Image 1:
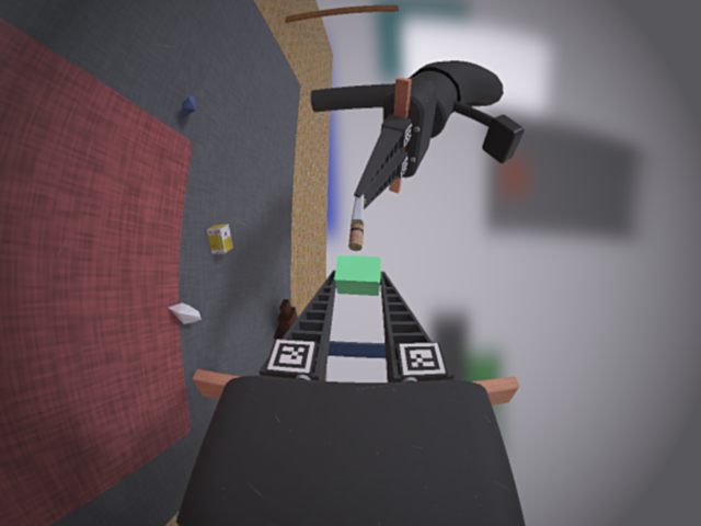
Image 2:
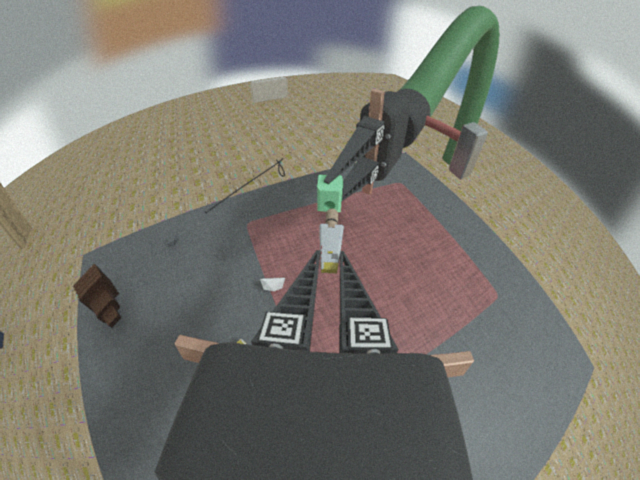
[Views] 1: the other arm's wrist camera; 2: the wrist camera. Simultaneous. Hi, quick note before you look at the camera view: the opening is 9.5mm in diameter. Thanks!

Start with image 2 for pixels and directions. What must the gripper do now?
Move the gripped fitting 2.3 mm left and 0.8 mm farther from the camera. Then guide it straight in.

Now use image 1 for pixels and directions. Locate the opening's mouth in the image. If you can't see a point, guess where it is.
[353, 261]

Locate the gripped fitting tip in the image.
[355, 247]

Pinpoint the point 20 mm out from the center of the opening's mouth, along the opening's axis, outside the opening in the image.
[355, 235]

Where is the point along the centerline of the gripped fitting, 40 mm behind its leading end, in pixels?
[359, 201]

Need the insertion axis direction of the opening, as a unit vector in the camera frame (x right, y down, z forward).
[-0.09, 0.85, -0.52]

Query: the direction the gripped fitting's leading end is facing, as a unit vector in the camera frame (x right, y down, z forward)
[-0.09, 0.85, -0.52]

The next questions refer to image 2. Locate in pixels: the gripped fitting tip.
[332, 212]

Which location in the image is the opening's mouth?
[329, 205]

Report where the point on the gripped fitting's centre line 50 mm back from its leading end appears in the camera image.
[329, 268]

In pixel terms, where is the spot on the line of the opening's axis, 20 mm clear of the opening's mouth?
[328, 223]

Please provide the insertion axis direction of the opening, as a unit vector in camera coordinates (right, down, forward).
[0.07, -0.76, 0.64]

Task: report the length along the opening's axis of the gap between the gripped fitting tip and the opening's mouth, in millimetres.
9.1 mm

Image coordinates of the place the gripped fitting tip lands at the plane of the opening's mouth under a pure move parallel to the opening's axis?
[332, 204]

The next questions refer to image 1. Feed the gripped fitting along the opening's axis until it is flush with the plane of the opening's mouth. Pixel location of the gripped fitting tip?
[354, 259]
